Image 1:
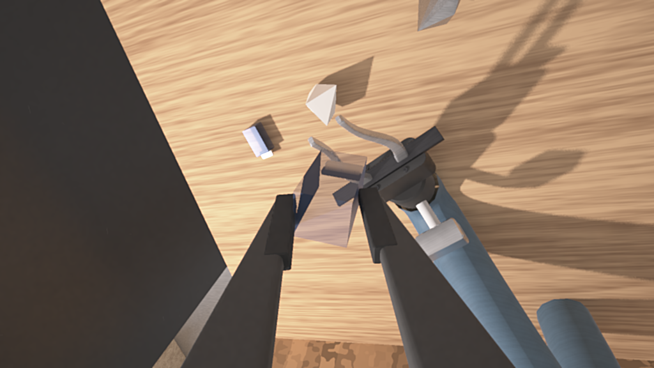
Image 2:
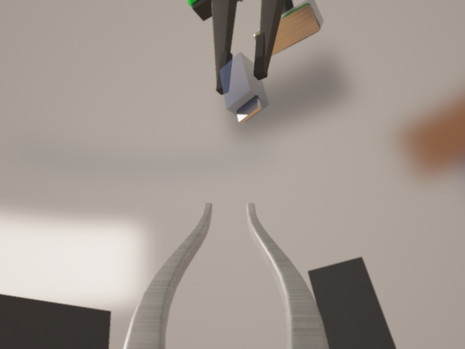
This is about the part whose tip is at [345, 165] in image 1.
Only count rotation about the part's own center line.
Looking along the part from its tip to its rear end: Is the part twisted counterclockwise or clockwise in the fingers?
counterclockwise
